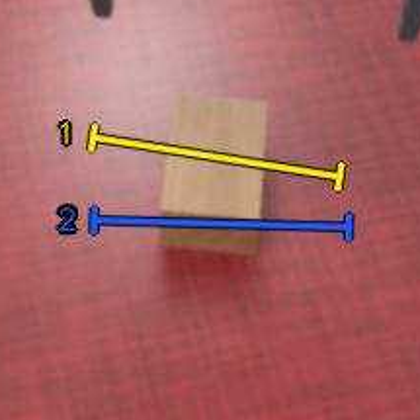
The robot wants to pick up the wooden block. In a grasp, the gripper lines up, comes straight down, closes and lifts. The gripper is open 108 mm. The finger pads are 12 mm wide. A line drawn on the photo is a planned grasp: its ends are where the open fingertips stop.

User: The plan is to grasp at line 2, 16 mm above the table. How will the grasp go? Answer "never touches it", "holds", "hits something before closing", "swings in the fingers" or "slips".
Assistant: holds
